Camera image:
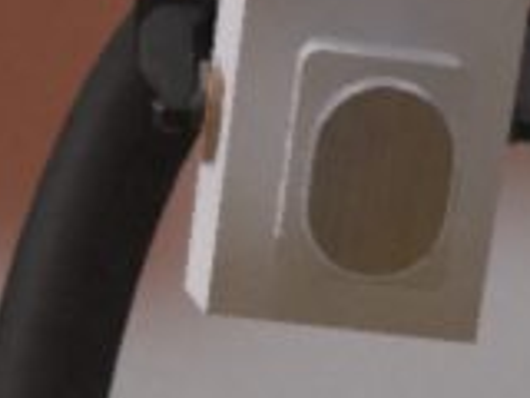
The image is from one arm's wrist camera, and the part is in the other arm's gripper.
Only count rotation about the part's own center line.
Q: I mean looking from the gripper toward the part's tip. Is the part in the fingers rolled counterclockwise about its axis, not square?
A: Yes
